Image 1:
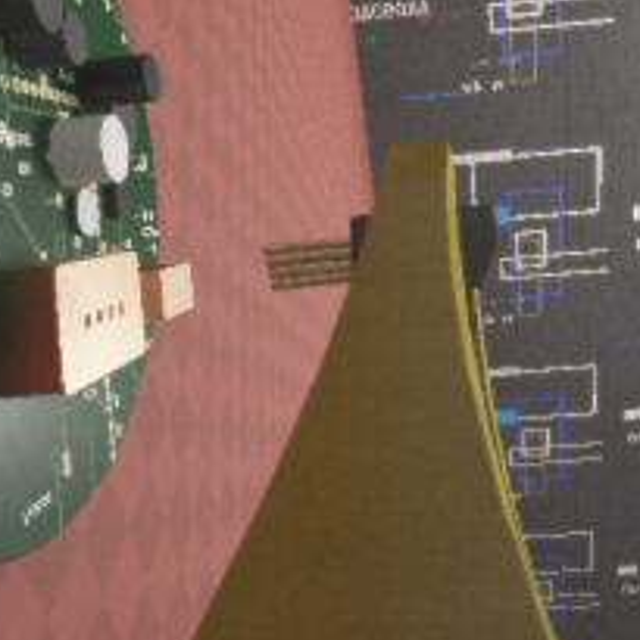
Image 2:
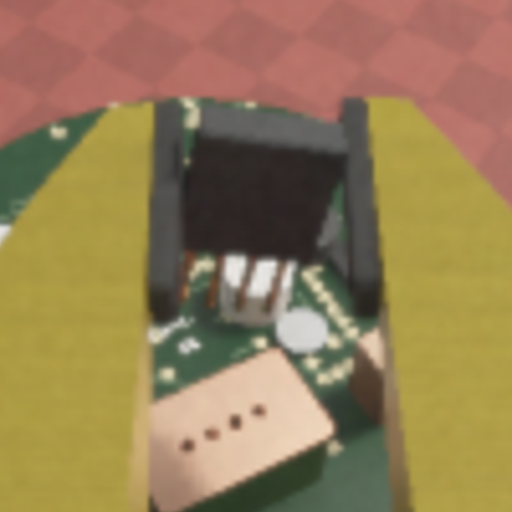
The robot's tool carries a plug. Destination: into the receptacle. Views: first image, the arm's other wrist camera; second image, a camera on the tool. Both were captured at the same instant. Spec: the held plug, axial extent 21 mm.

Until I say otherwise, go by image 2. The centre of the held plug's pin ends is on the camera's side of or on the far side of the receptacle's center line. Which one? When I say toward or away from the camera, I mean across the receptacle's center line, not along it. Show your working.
Image 2: tip at (223,305), receptacle at (223,428)
Image 1: tip at (267,269), receptacle at (105,314)
Let g be the gap along the axis, d the offset away from image 2's camera, and s the offset to the right in image 2
s ≈ -1.3 mm
In image 2 it looks 10.1 mm out along the axis: 0.51 g + 0.86 d + 0.01 s = 10.1
In image 1 it looks 14.2 mm out along the axis: 0.92 g + 0.19 d + 0.34 s = 14.2
Solving: g = 15.4 mm, d = 2.6 mm
Answer: Far side
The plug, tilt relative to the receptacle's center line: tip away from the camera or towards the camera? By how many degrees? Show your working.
If it were straight, the plug would be seen about 36° from end-on
It's seen about 41° from end-on
Its rear end leans 41 - 36 = 5° away from the camera, so its tip points towards the camera
Answer: Towards, 5 degrees
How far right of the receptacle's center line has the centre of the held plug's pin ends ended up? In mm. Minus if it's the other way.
-1.3
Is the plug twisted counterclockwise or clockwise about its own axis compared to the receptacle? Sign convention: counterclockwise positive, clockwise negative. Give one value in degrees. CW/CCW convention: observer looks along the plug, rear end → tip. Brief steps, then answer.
Across its tip, its midline runs from (174,300) to (272,311)
Matched to the receptacle, that would run from (180,320) to (265,291)
So it's rolled about 30° clockwise
Answer: -30
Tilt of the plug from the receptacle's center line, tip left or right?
Left
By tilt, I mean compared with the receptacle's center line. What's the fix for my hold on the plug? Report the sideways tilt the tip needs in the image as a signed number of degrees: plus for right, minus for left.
6°
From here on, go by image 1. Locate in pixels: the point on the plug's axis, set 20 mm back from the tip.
(479,248)
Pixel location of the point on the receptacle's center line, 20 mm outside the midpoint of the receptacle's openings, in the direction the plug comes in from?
(319,296)
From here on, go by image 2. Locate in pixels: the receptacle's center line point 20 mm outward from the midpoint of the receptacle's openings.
(239,299)
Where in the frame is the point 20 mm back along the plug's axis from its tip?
(272,135)
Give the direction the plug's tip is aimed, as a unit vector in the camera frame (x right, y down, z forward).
[-0.20, 0.72, 0.67]
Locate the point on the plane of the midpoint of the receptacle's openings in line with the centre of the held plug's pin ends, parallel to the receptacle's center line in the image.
(213,402)
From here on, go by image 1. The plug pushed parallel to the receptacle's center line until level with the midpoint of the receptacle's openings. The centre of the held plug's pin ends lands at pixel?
(104,283)
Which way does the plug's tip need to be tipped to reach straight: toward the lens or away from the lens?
Away from the lens, by 8°.
